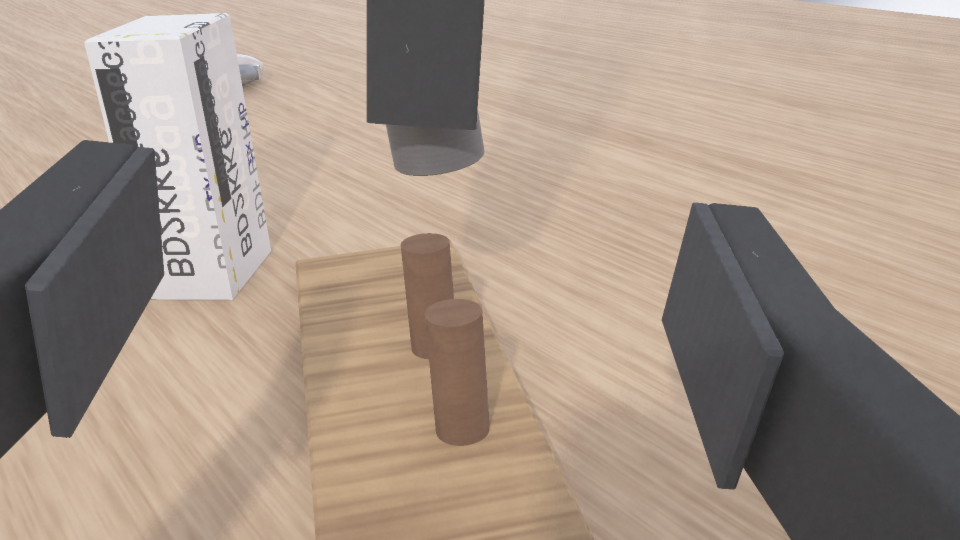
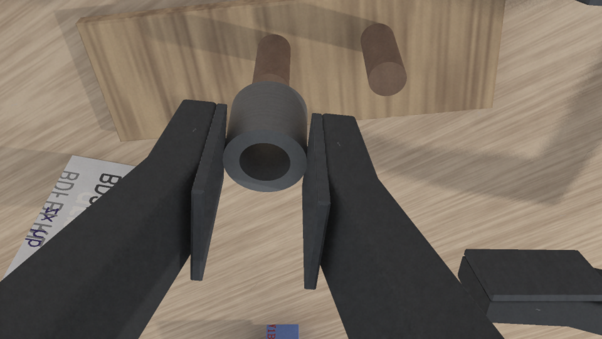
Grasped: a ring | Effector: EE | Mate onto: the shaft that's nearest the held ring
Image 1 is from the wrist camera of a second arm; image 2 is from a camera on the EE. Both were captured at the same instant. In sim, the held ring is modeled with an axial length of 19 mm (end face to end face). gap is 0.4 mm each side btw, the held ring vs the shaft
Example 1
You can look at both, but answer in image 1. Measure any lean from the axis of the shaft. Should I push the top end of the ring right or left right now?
Right
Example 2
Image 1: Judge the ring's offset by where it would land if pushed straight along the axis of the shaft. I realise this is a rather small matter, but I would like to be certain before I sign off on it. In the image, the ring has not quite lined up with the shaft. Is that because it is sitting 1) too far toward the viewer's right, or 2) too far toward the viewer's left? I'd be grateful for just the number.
1
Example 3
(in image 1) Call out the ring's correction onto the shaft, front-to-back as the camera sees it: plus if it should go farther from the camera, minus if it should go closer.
+0.8 mm
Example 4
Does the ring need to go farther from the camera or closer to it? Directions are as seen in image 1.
Farther from the camera, by 0.8 mm.
